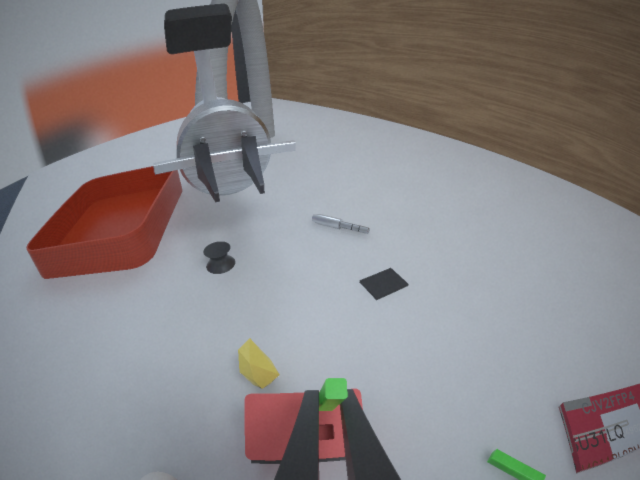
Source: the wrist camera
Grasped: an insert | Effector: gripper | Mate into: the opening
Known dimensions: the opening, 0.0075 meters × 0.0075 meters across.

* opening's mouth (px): [325, 432]
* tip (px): [325, 403]
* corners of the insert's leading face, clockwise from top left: [316, 395], [333, 395], [333, 411], [316, 411]
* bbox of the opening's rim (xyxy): [316, 423, 334, 440]
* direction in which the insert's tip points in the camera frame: [-0.08, 0.60, 0.79]

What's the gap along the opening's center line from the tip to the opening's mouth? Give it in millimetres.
Can't tell exactly when looking along the axis: roughly 7 to 24 mm. A side view would settle it.
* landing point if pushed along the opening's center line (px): [325, 405]

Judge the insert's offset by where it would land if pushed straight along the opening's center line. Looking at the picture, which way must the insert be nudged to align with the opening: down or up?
Down

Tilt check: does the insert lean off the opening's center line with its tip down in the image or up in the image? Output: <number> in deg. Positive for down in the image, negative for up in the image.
0
